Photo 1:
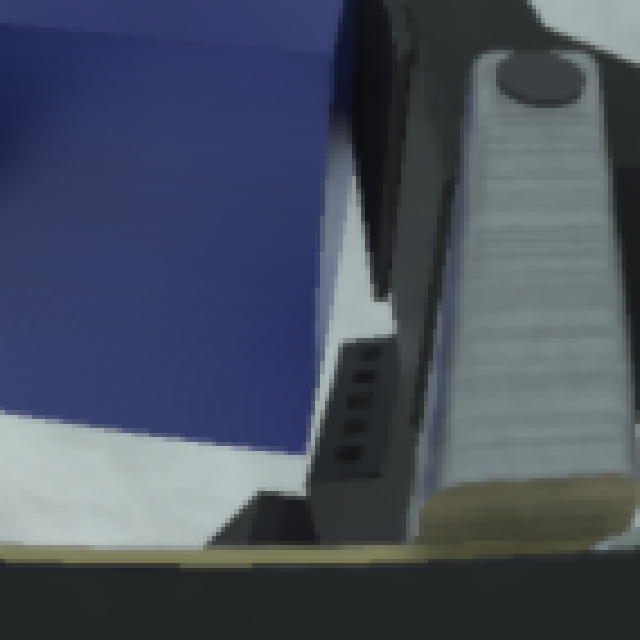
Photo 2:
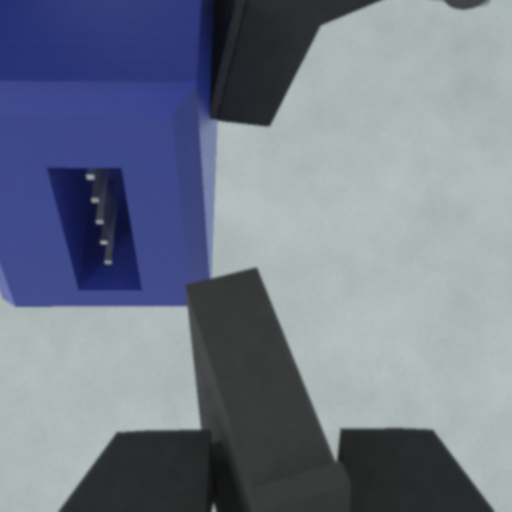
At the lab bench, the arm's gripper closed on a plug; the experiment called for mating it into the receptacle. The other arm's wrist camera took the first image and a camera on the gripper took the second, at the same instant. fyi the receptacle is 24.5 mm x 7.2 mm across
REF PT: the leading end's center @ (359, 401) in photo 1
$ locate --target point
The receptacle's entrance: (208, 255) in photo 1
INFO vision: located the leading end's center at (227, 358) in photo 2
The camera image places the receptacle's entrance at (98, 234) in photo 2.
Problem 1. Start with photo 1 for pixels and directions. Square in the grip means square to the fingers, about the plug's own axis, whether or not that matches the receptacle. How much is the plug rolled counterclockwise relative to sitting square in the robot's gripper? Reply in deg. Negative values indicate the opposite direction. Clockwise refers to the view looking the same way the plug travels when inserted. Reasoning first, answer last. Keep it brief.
Across its leading end, its midline runs from (323, 405) to (395, 396)
Square in the fingers, that would run from (323, 406) to (396, 395)
So it's rolled about 2° counterclockwise
So: 2
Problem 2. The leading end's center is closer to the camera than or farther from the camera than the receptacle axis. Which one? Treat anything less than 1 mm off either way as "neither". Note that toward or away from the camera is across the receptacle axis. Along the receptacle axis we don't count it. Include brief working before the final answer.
Photo 1: leading end at (359, 401), receptacle at (208, 255)
Photo 2: leading end at (227, 358), receptacle at (98, 234)
Let g be the gap along the axis, d the offset away from photo 1's camera, and s the offset to the right in photo 1
s ≈ 13.7 mm
In photo 1 it looks 13.4 mm out along the axis: 0.76 g - 0.65 d + 0.05 s = 13.4
In photo 2 it looks 10.8 mm out along the axis: 0.86 g + 0.51 d - 0.03 s = 10.8
Solving: g = 14.5 mm, d = -2.6 mm
So: closer
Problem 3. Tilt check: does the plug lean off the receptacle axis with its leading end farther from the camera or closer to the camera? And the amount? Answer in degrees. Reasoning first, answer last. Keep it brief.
Leading end at (359, 401)
10 mm back along its center line: (380, 488)
If it were straight, that would be at (351, 471)
The difference has a component of 21.0 px closer to the camera
At about 8.03 px/mm, that's 21.0 / 8.03 = 2.6 mm
Its back end leans asin(2.6 / 10) = 15° that way, so its leading end points farther from the camera
So: 15° farther
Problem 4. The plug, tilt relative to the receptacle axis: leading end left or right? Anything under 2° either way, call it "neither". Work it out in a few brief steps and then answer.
Leading end at (359, 401)
10 mm back along its center line: (380, 488)
If it were straight, that would be at (351, 471)
The difference has a component of 27.9 px right
At about 10.58 px/mm, that's 27.9 / 10.58 = 2.6 mm
Its back end leans asin(2.6 / 10) = 15° that way, so its leading end points left
So: left
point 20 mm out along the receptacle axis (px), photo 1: (209, 415)
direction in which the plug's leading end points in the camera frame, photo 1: [-0.24, -0.94, -0.23]
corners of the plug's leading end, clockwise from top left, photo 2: (184, 282), (256, 264), (264, 424), (201, 442)
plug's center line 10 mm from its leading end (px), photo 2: (256, 444)
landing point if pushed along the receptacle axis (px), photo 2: (230, 229)
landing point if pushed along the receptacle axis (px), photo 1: (371, 281)
